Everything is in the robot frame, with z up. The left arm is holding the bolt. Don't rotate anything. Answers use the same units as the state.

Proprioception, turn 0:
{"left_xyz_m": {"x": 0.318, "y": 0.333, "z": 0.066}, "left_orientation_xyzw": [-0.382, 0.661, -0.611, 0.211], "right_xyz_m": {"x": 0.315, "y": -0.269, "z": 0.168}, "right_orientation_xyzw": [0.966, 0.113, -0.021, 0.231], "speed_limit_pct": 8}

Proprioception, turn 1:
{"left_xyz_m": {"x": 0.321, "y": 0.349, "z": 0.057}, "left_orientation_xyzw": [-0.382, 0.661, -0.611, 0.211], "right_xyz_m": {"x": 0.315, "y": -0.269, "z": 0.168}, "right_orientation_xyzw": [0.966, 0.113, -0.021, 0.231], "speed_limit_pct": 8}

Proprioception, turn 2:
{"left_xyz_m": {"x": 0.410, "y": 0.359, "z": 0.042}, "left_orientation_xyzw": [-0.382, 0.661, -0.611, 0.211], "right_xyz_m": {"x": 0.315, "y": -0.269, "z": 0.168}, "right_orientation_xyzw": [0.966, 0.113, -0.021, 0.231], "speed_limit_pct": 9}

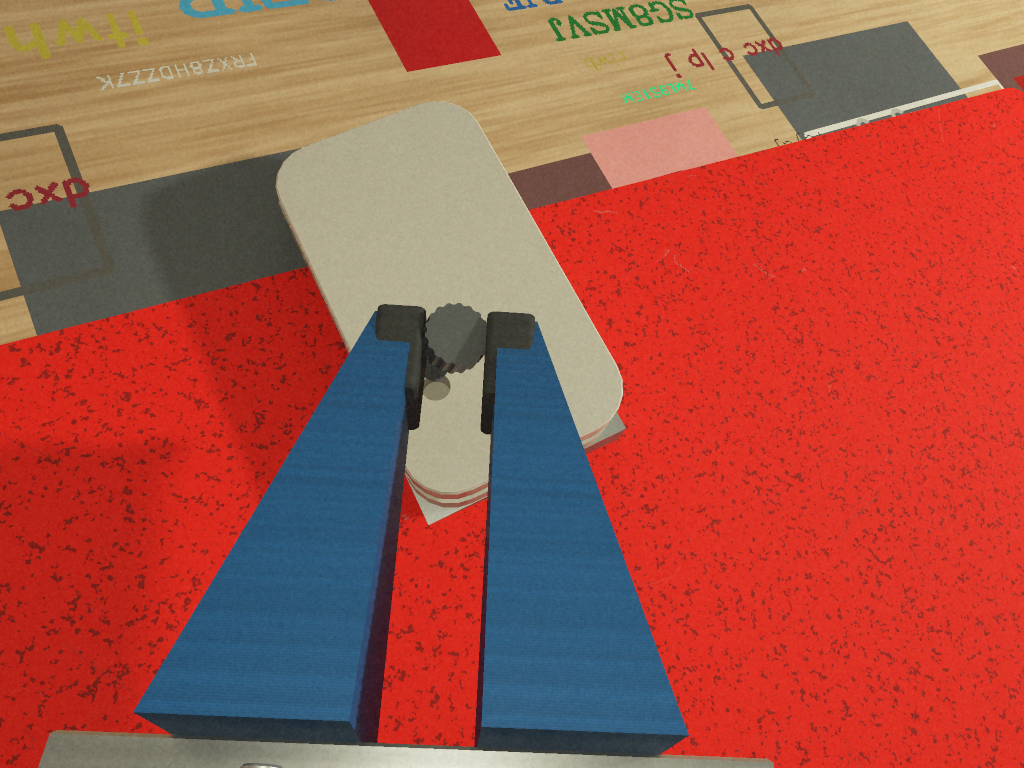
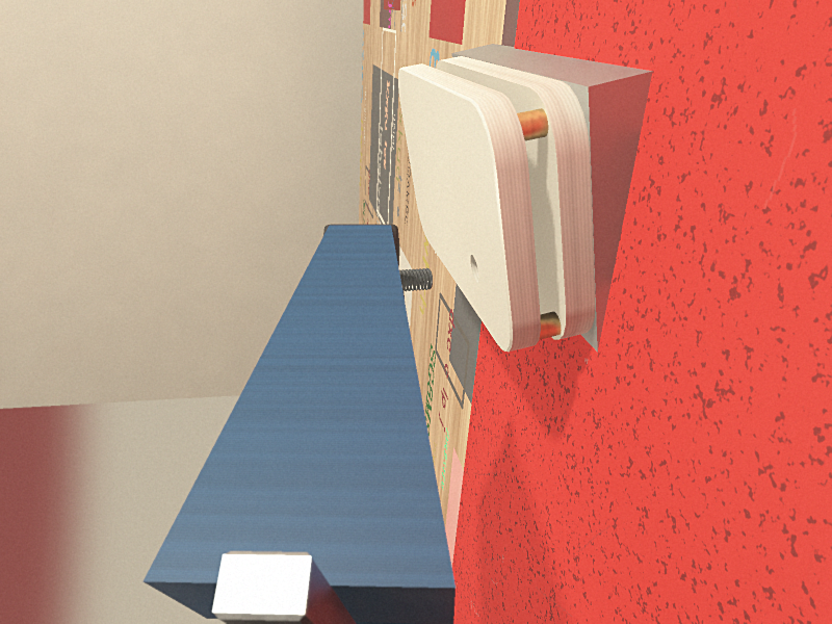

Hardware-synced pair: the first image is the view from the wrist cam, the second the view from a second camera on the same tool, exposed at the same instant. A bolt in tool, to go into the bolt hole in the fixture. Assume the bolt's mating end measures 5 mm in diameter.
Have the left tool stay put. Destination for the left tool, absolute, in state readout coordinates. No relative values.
{"x": 0.410, "y": 0.359, "z": 0.042}
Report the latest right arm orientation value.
[0.966, 0.113, -0.021, 0.231]
